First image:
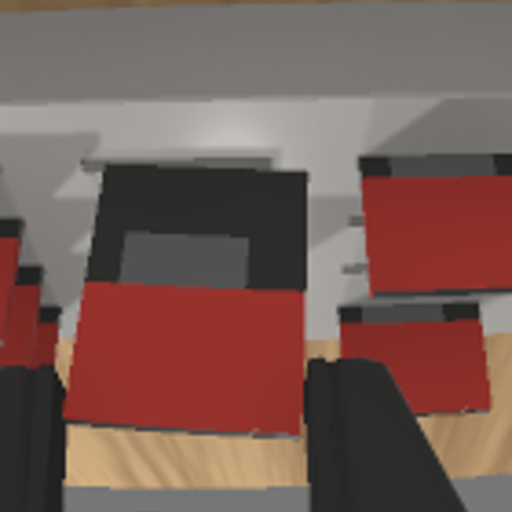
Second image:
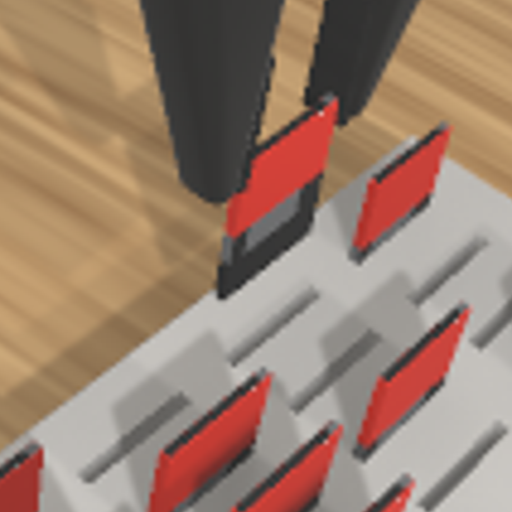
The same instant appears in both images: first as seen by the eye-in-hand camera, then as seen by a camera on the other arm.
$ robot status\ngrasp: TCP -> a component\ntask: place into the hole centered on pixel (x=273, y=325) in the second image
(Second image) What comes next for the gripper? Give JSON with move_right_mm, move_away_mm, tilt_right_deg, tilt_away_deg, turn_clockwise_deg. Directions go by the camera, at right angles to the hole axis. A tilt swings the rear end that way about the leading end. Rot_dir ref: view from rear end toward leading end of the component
{"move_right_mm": 4.2, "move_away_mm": -7.6, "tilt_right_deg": 1, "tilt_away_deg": 3, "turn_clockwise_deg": -1}
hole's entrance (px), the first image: [175, 165]
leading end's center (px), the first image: [206, 171]
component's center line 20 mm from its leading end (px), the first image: [191, 324]
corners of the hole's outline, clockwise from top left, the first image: [79, 159], [271, 156], [271, 170], [83, 172]
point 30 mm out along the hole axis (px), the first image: [162, 381]
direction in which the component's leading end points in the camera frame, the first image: [0.09, -0.80, 0.60]
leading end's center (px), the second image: [263, 264]
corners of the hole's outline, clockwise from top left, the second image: [221, 357], [309, 285], [322, 294], [234, 367]
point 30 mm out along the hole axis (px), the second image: [303, 199]
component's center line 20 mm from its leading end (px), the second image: [279, 182]
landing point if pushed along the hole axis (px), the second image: [257, 289]
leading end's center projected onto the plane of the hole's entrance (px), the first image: [207, 129]
